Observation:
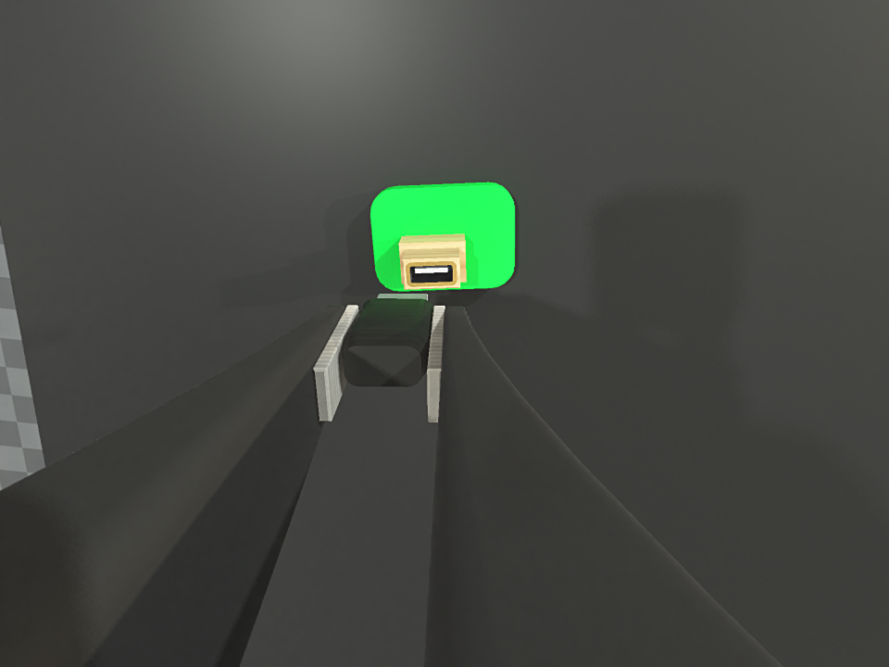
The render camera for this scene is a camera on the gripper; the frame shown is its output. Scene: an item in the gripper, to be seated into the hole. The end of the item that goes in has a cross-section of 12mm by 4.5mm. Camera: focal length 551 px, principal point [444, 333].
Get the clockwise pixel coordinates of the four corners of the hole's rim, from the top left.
[409, 266], [452, 264], [453, 281], [410, 283]
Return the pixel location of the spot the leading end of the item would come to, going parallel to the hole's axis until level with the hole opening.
[412, 270]
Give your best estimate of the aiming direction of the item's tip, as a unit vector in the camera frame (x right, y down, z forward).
[0.02, -0.33, 0.94]
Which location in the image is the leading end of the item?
[403, 302]
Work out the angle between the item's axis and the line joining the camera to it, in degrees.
17°
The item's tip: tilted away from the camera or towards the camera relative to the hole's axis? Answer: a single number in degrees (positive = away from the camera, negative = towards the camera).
2
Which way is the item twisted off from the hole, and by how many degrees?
Clockwise, 2°
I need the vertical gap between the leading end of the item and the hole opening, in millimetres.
29.3 mm
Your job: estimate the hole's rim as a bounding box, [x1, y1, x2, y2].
[409, 264, 453, 283]
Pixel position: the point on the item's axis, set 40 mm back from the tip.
[382, 366]
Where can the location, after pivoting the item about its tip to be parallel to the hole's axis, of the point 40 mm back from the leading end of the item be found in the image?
[384, 374]
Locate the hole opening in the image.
[431, 274]
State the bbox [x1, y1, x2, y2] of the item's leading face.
[378, 293, 428, 311]
